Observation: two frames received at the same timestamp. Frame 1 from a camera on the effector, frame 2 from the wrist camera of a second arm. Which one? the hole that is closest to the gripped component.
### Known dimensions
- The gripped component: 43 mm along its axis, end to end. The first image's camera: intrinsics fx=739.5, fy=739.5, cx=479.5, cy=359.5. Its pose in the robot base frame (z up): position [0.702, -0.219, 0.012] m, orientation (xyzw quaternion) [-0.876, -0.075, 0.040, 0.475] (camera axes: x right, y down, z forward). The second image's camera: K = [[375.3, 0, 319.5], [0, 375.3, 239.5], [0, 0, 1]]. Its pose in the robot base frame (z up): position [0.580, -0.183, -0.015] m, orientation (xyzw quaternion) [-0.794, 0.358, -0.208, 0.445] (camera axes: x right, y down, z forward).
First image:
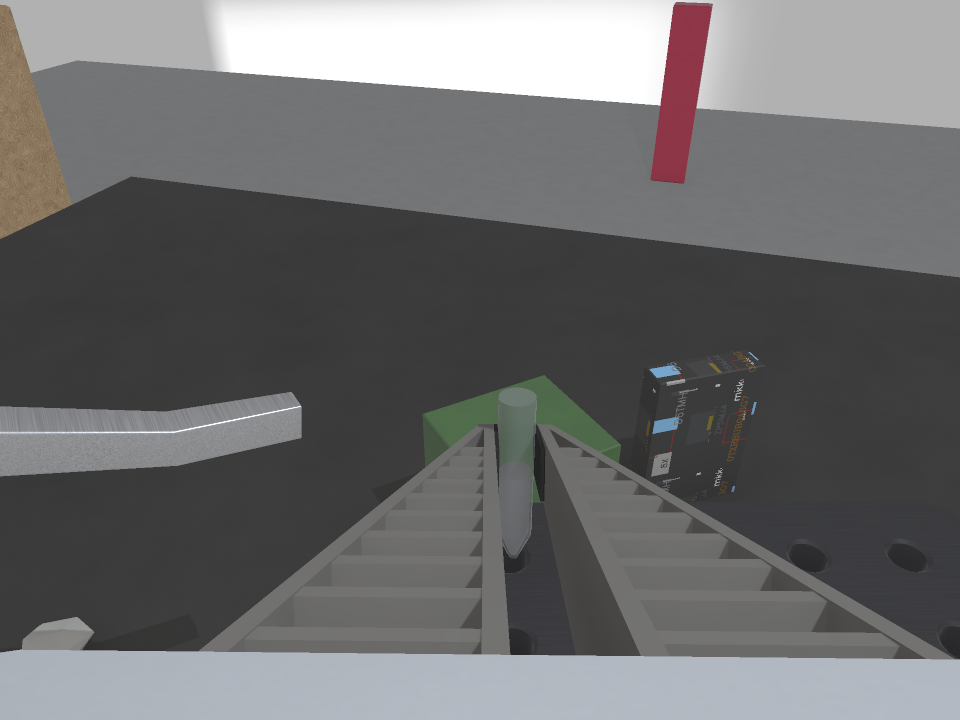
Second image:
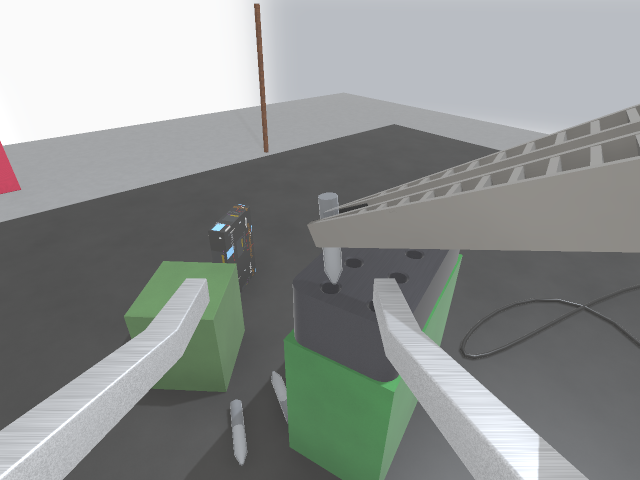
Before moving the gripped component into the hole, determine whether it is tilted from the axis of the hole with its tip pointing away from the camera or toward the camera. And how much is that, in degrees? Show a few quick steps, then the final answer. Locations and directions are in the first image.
Tip at (513, 555)
30 mm back along its center line: (516, 450)
If it were straight, that would be at (516, 459)
The difference has a component of 9.5 px away from the camera
At about 3.01 px/mm, that's 9.5 / 3.01 = 3.2 mm
Its back end leans asin(3.2 / 30) = 6° that way, so its tip points toward the camera
Final answer: 6 degrees toward
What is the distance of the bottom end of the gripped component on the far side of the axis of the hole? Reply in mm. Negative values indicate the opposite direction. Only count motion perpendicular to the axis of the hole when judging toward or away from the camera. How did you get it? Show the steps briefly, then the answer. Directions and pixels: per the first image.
The first image: tip at (513, 555), hole at (508, 556)
The second image: tip at (334, 283), hole at (330, 286)
Let g be the gap along the axis, d the offset away from the first image's camera, and s the offset to the right in the first image
s ≈ 1.1 mm
In the first image it looks 0.3 mm out along the axis: 0.67 g + 0.74 d = 0.3
In the second image it looks 1.7 mm across the axis (right is positive): -0.85 d + 0.53 s = 1.7
Solving: g = 1.9 mm, d = -1.3 mm
Final answer: -1.3
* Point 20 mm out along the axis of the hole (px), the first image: (510, 495)
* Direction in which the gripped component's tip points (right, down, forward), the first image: [0.00, 0.89, 0.45]
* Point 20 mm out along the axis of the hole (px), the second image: (331, 250)
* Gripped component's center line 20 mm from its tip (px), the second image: (331, 245)
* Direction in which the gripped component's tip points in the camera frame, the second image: [0.08, 0.88, 0.47]
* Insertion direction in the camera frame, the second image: [-0.01, 0.86, 0.52]
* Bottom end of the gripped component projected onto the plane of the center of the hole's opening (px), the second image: (334, 286)
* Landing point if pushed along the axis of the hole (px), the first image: (512, 561)
